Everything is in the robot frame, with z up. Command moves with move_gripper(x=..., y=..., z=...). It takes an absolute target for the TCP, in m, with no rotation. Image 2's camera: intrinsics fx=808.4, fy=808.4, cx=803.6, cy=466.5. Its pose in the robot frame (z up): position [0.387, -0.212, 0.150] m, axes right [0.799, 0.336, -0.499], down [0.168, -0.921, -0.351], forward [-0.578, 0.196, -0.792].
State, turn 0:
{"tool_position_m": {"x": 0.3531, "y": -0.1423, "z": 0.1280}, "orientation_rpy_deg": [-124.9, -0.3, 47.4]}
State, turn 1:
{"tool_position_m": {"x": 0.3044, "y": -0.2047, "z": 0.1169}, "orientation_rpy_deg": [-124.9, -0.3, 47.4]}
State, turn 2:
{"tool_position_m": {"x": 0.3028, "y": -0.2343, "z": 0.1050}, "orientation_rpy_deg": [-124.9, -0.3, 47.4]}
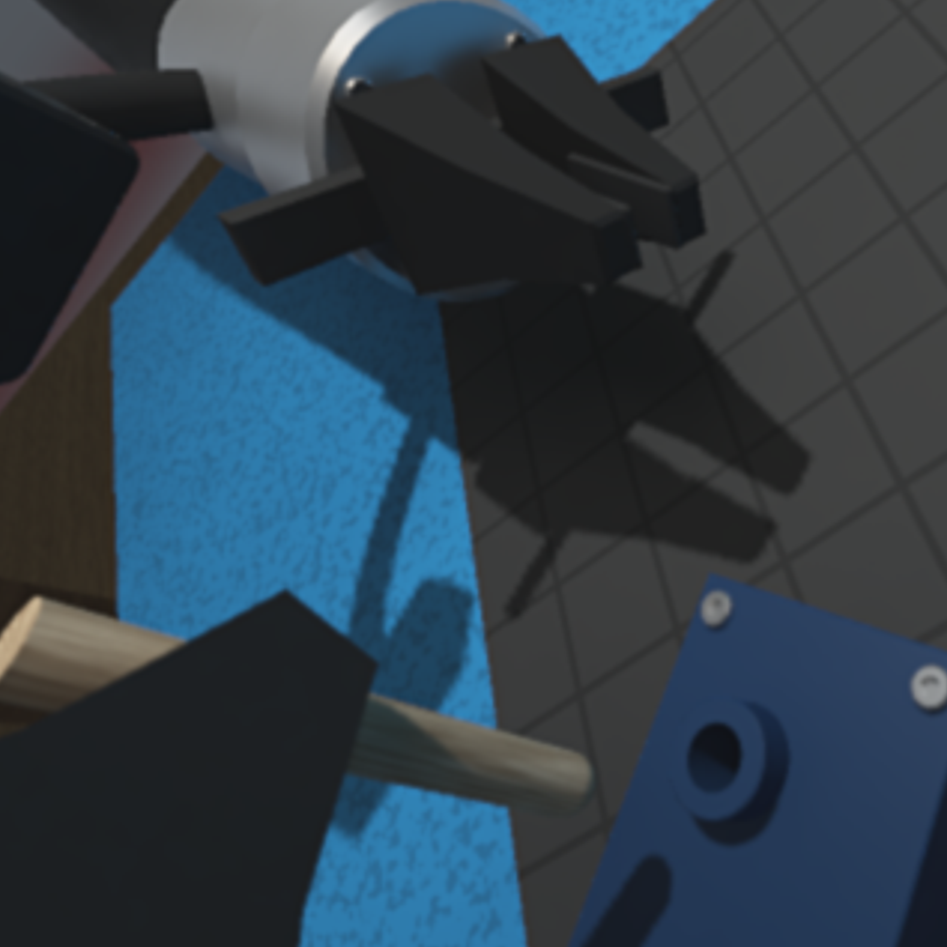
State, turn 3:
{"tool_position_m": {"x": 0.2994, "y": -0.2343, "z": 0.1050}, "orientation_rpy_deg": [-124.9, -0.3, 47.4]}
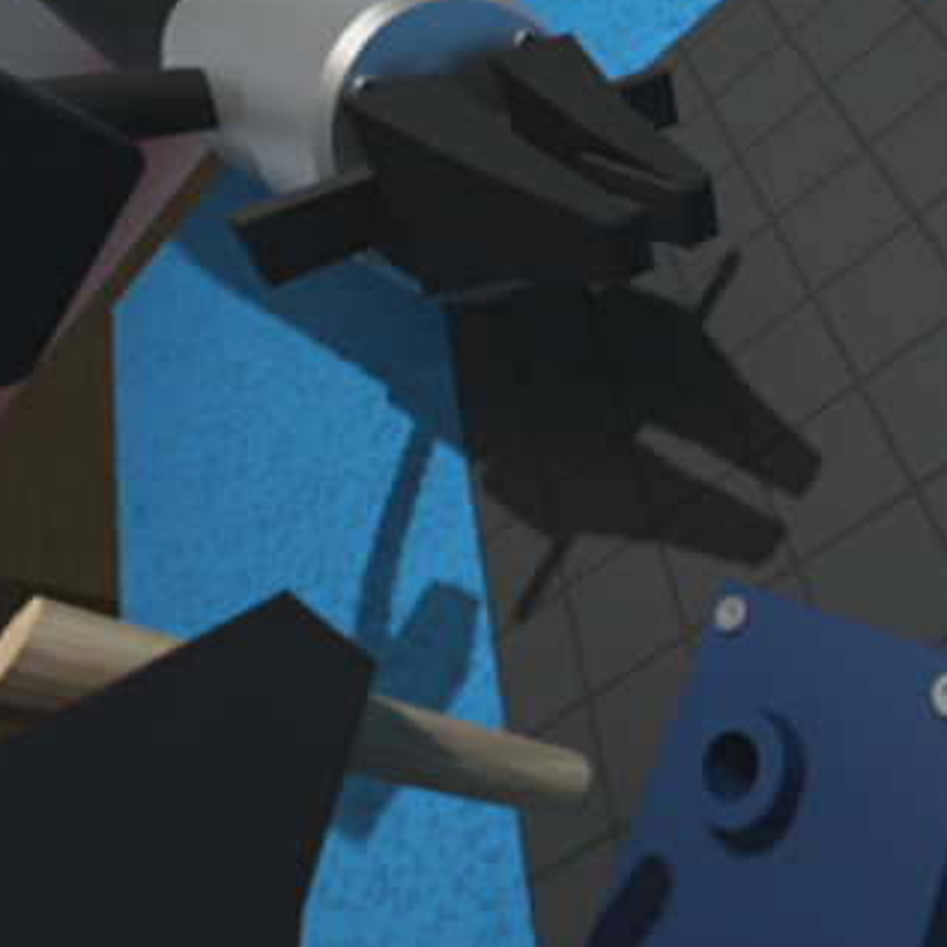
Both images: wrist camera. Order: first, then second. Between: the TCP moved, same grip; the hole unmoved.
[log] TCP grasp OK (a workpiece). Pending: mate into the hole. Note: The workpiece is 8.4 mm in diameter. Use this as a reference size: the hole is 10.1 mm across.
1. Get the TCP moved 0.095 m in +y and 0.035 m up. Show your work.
Now at {"x": 0.2994, "y": -0.2343, "z": 0.1050}
Move by {"x": 0.0000, "y": 0.0950, "z": 0.0350}
x: 0.2994 + 0.0000 = 0.2994
y: -0.2343 + 0.0950 = -0.1393
z: 0.1050 + 0.0350 = 0.1400
Final answer: move_gripper(x=0.2994, y=-0.1393, z=0.1400)
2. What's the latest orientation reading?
[-124.9, -0.3, 47.4]
